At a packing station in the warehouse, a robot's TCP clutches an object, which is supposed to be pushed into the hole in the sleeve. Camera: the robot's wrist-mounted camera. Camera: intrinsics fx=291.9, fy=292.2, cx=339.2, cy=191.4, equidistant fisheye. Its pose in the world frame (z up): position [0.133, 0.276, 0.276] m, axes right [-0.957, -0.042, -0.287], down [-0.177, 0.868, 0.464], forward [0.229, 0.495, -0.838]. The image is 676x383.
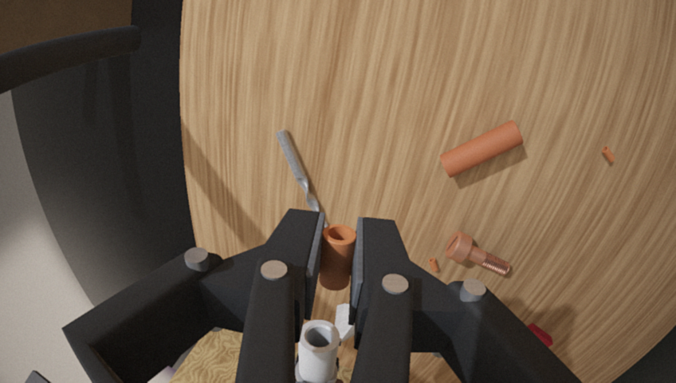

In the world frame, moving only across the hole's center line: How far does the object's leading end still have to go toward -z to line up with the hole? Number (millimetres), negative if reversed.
-0.6
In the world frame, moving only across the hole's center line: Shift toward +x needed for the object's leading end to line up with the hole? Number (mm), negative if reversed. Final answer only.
2.7
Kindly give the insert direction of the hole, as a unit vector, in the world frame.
[0.04, 1.00, 0.05]
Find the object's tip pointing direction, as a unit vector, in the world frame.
[0.04, 1.00, 0.05]
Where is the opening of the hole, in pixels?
(319, 335)
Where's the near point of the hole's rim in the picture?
(318, 346)
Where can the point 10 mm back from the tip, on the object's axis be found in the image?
(337, 250)
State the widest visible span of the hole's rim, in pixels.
26 px
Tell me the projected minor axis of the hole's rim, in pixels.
21 px
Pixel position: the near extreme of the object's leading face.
(333, 290)
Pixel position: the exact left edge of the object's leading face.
(318, 278)
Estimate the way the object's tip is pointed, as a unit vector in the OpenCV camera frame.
[-0.09, 0.88, 0.46]
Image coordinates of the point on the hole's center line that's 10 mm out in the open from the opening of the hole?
(320, 317)
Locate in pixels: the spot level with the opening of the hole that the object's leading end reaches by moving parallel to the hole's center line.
(327, 336)
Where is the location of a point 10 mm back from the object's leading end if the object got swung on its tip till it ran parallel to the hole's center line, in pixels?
(337, 250)
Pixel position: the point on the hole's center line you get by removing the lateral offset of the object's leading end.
(323, 278)
